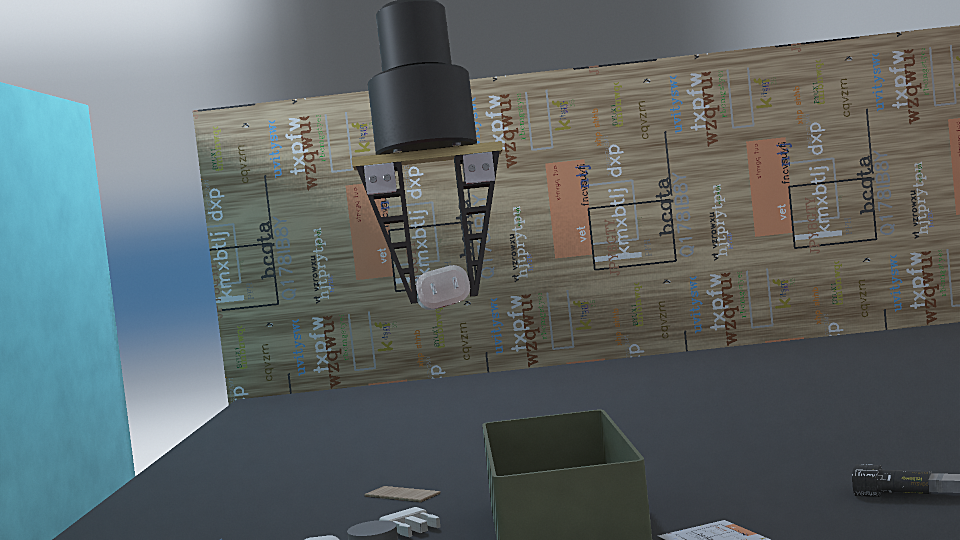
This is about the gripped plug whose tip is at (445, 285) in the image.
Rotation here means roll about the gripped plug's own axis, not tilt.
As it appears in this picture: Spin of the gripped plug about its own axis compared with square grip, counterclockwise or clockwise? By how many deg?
9 deg counterclockwise
